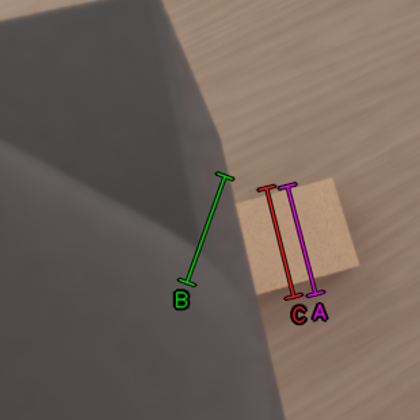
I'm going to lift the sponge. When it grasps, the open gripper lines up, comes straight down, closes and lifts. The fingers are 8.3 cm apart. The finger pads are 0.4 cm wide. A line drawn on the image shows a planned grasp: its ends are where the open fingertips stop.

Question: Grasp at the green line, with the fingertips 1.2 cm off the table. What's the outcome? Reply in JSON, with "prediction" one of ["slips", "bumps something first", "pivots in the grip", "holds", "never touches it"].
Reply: {"prediction": "slips"}
